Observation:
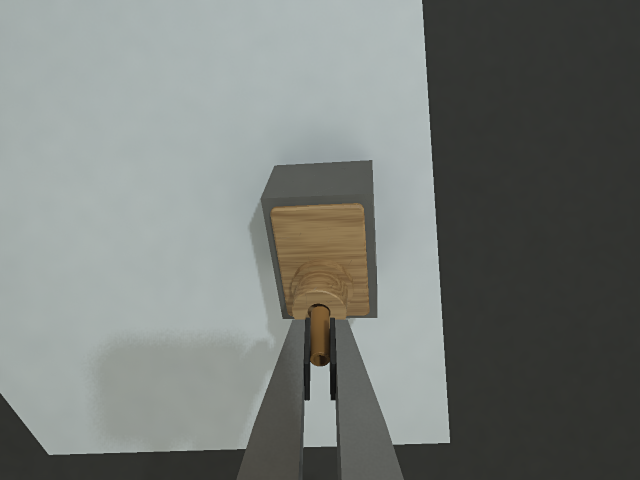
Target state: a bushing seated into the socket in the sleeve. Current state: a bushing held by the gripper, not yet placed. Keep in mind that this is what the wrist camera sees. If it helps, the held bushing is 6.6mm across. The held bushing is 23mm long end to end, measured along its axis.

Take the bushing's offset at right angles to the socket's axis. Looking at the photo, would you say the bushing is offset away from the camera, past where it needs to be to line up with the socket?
No
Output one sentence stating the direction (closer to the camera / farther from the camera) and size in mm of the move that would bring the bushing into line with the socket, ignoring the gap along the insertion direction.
Move it 4.7 mm farther from the camera.
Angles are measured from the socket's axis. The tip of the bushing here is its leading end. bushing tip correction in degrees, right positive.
5
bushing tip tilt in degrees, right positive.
-5
